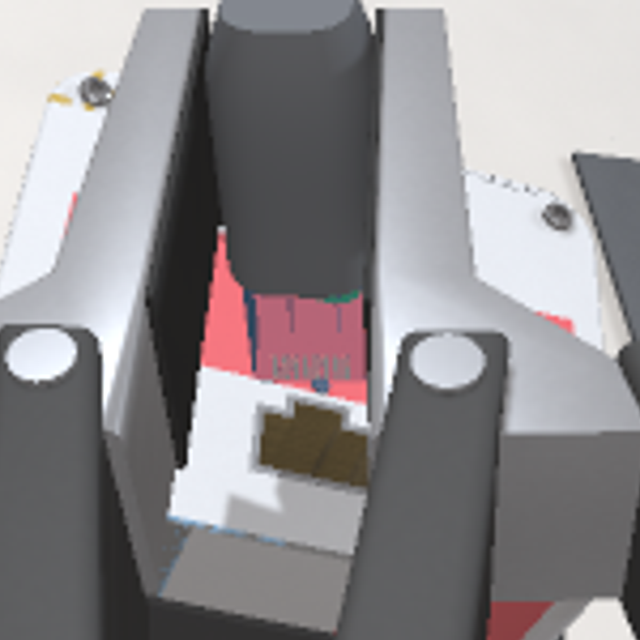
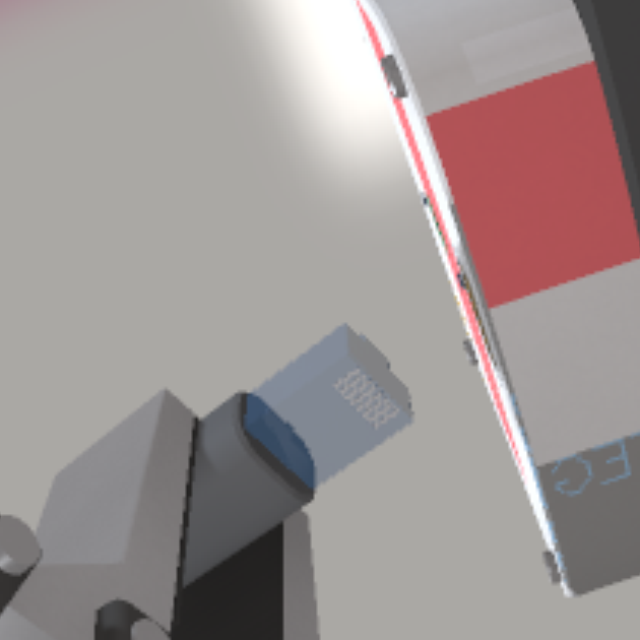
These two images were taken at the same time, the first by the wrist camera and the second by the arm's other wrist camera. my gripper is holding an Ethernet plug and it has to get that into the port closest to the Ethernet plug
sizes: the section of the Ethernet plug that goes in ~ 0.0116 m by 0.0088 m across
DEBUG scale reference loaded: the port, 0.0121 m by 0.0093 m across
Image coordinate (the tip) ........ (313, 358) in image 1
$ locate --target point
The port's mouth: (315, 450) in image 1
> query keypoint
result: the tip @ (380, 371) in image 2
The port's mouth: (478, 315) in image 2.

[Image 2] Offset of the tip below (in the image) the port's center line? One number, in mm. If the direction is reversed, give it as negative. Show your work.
Tip at (380, 371), port at (478, 315)
Gap along the axis ≈ 12.1 mm
Pushed straight in, it lands at (483, 335)
Its miss has a component of 20.5 px down in the image
Scale that way ≈ 9.25 px/mm
Offset = 20.5 / 9.25 = 2.2 mm
So: +2.2
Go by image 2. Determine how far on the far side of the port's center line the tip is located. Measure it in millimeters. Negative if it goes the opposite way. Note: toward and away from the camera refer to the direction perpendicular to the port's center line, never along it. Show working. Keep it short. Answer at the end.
Image 2: tip at (380, 371), port at (478, 315)
Image 1: tip at (313, 358), port at (315, 450)
Let g be the gap along the axis, d the offset away from image 2's camera, and s the offset downward in image 2
s ≈ 2.2 mm
In image 2 it looks 12.2 mm out along the axis: 1.0 g + 0.04 d = 12.2
In image 1 it looks -4.6 mm across the axis (right is positive): -0.77 d - 0.64 s = -4.6
Solving: g = 12.0 mm, d = 4.1 mm
So: +4.1
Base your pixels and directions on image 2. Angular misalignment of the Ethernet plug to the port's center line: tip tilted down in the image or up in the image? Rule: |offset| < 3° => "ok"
up
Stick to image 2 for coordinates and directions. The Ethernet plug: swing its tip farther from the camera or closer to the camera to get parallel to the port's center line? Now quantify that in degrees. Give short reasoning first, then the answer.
If it were straight, the Ethernet plug would be seen about 93° from end-on
It's seen about 106° from end-on
Its back end leans 106 - 93 = 13° farther from the camera, so its tip points closer to the camera
So: 13° farther
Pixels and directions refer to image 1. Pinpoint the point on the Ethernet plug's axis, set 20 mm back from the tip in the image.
(302, 212)
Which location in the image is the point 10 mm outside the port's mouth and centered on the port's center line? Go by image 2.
(389, 346)
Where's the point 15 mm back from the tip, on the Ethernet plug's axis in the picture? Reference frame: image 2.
(278, 443)
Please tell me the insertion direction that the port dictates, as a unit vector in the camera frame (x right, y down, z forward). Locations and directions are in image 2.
[0.93, -0.32, -0.18]
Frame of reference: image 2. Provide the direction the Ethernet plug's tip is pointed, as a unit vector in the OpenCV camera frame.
[0.75, -0.52, -0.41]
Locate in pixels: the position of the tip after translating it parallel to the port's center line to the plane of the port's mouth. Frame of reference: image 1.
(281, 423)
